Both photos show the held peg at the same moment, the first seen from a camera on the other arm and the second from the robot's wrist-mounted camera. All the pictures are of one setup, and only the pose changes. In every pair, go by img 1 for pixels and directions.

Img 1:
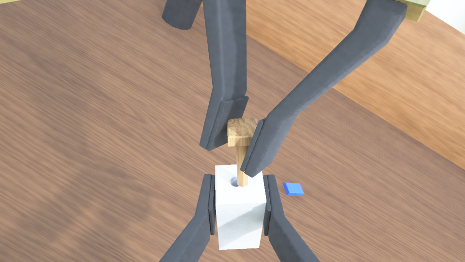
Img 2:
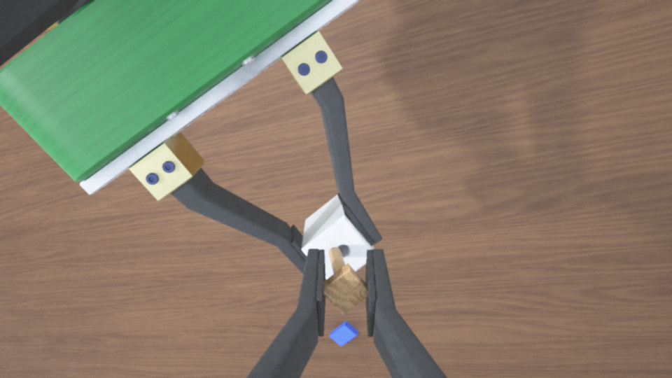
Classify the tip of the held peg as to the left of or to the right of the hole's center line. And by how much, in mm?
Right, 3 mm

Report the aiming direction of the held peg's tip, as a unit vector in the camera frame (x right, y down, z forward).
[0.02, 0.79, 0.62]

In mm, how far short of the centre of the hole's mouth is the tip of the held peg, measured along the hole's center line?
2 mm

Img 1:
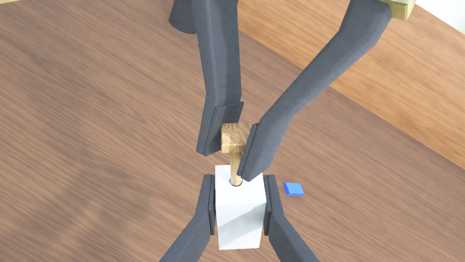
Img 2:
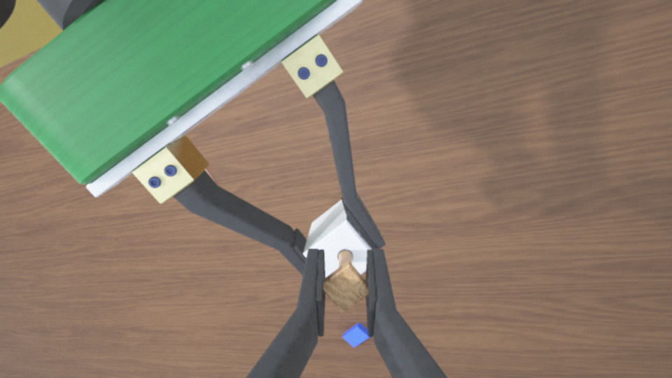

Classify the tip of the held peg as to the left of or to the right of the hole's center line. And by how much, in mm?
0 mm

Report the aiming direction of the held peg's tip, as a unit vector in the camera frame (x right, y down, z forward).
[0.00, 0.70, 0.71]

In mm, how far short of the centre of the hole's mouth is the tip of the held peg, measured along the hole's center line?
0 mm

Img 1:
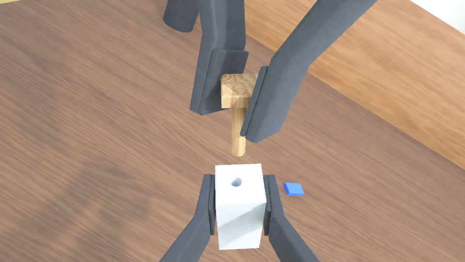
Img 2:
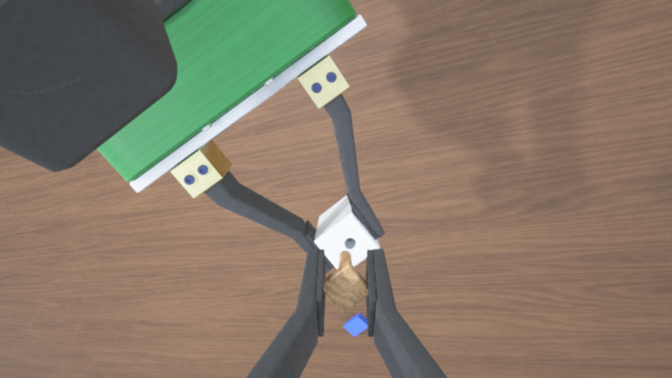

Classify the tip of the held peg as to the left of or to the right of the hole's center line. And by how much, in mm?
Right, 1 mm

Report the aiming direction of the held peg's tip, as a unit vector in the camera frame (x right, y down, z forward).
[0.00, 0.70, 0.71]

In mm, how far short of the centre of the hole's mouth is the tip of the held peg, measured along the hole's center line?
28 mm

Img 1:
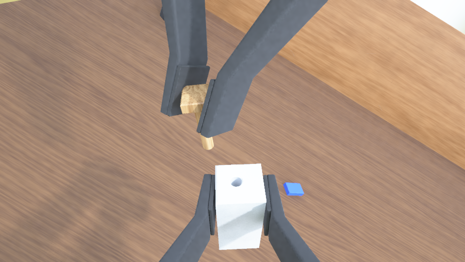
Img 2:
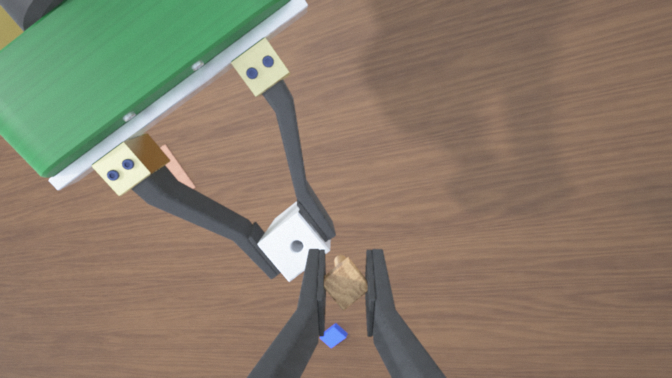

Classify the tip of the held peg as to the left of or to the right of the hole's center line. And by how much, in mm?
Left, 13 mm

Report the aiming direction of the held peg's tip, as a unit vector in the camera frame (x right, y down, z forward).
[0.08, 0.68, 0.73]

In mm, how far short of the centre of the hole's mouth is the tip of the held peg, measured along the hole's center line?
11 mm

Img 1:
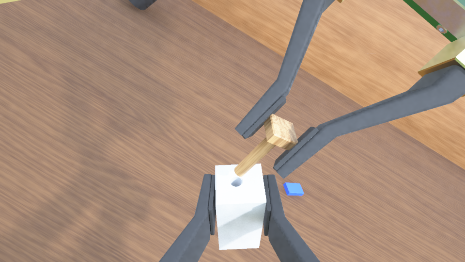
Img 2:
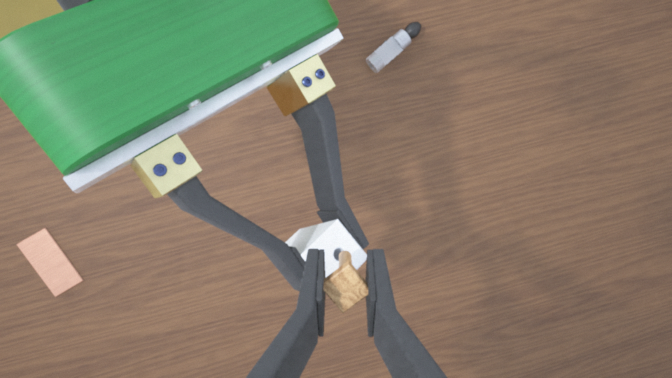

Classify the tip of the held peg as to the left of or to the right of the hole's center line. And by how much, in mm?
Right, 1 mm

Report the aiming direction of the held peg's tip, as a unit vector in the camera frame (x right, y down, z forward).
[-0.53, 0.61, 0.59]

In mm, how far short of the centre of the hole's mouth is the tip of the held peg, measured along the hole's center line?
7 mm

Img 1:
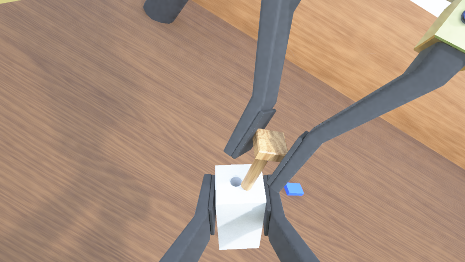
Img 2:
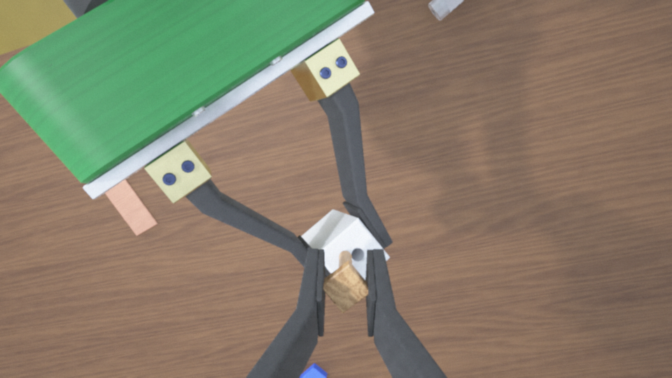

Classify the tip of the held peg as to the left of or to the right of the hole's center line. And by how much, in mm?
Right, 5 mm

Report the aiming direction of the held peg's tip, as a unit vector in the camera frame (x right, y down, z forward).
[-0.27, 0.66, 0.70]

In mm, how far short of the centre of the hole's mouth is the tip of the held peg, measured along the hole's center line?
1 mm
